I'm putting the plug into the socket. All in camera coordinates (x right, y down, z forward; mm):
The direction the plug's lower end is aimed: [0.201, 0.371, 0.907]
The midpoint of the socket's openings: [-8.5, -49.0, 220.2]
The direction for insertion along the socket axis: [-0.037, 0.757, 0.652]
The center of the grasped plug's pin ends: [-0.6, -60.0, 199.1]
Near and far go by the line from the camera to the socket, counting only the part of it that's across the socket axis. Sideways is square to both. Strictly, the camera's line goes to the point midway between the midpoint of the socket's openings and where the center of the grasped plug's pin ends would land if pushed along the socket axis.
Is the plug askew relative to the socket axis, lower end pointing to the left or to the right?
right
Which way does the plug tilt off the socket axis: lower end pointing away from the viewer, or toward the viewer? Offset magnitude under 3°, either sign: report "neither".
away
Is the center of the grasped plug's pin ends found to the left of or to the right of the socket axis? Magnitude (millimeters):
right, 7 mm
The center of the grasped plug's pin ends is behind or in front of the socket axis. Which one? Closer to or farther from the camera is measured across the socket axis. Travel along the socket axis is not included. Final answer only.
in front
